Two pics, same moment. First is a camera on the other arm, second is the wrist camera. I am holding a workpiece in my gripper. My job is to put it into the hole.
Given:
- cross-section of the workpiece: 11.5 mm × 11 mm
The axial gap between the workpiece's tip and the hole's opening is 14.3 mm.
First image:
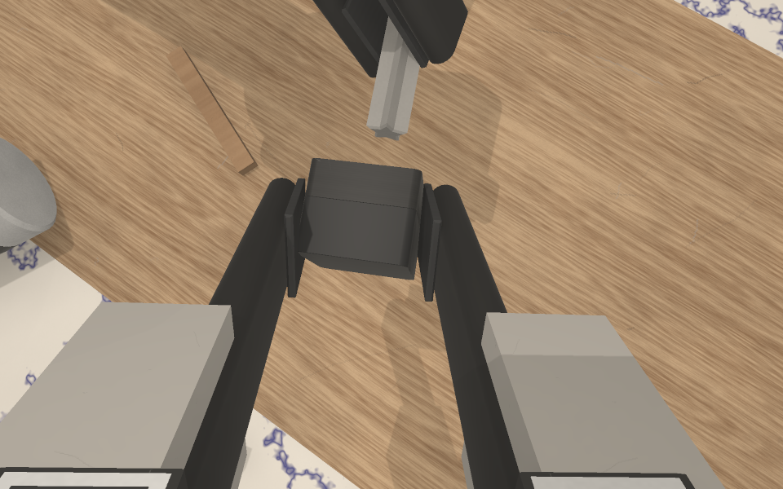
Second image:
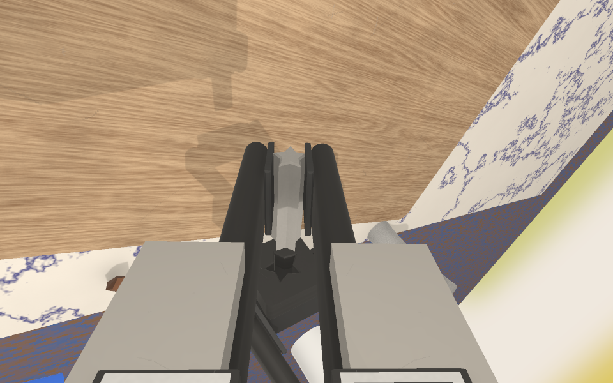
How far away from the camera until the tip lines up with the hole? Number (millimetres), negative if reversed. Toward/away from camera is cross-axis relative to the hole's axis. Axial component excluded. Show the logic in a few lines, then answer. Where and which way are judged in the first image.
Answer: The first image: tip at [386, 133], hole at [373, 181]
The second image: tip at [285, 241], hole at [282, 265]
Let g be the gap along the axis, d the offset away from the first image's camera, and s the offset to the right in the first image
s ≈ 1.5 mm
In the first image it looks 13.7 mm out along the axis: 0.96 g - 0.28 d = 13.7
In the second image it looks 9.1 mm out along the axis: 0.58 g + 0.64 d + 0.5 s = 9.1
Solving: g = 14.3 mm, d = 0.1 mm
Final answer: -0.1

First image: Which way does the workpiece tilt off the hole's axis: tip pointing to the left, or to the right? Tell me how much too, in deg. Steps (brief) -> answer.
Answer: Tip at [386, 133]
20 mm back along its center line: [399, 68]
If it were straight, that would be at [396, 68]
The difference has a component of 2.2 px to the right
At about 3.5 px/mm, that's 2.2 / 3.5 = 0.6 mm
Its back end leans asin(0.6 / 20) = 2° that way, so its tip points to the left
Final answer: left, 2°
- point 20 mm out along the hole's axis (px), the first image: [384, 113]
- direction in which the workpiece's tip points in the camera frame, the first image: [-0.18, 0.97, -0.16]
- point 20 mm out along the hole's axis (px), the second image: [282, 234]
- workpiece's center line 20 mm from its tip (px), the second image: [287, 206]
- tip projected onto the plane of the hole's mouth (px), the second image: [285, 263]
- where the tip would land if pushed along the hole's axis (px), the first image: [378, 182]
